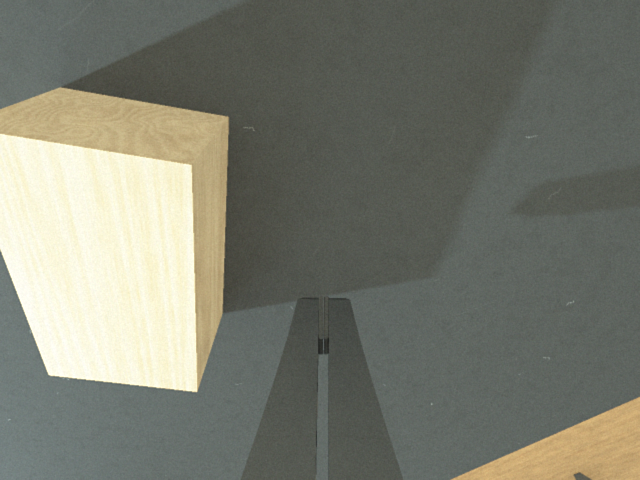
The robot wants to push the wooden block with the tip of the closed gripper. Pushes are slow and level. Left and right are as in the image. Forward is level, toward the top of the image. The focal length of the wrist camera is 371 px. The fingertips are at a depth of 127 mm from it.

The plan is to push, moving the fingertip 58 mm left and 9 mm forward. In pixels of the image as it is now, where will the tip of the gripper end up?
(148, 282)

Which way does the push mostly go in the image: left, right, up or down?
left

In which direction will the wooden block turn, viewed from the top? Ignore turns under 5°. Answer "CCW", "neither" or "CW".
neither
